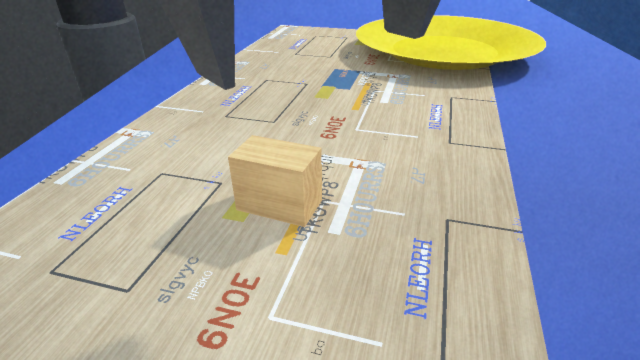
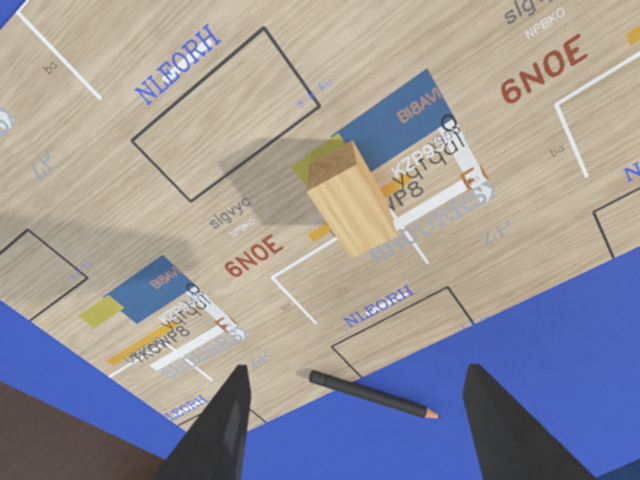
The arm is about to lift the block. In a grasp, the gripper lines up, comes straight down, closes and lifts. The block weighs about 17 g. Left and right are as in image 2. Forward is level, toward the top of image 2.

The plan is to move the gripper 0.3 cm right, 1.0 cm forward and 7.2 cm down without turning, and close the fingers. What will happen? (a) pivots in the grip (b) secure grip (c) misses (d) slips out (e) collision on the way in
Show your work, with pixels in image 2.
Open fingertips: (275, 249) and (432, 247)
Their height above the table: 1.5 cm
Way in: clear.
The fingers overlap it by 1.7 cm from their tips.
They meet a corner or a slope.
That's too steep for friction to hold.
Answer: d

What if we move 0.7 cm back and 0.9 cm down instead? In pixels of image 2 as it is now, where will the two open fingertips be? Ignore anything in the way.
(254, 372) and (455, 371)

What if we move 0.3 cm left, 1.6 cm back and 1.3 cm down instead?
(250, 381) and (442, 380)

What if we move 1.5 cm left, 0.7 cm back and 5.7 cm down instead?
(238, 295) and (398, 294)
